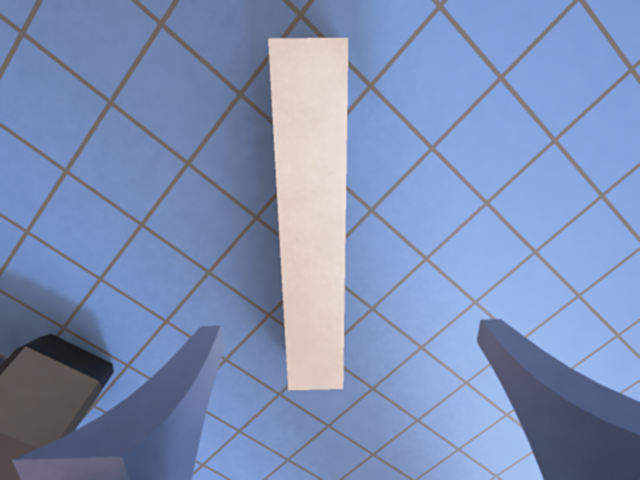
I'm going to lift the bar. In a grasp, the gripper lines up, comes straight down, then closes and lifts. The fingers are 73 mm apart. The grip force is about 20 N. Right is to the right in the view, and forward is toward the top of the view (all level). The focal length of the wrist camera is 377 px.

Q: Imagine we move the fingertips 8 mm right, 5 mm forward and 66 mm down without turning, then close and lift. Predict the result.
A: It's held firmly, and lifts cleanly.

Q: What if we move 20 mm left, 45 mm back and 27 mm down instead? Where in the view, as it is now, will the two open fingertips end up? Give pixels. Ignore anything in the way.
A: [196, 390] and [381, 385]

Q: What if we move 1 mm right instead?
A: [228, 336] and [483, 330]

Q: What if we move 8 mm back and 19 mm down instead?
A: [237, 320] and [452, 315]

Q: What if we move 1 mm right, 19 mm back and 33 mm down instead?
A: [248, 323] and [437, 318]

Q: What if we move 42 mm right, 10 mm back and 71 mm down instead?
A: [347, 259] and [501, 255]

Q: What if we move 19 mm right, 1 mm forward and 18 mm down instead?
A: [291, 298] and [511, 293]
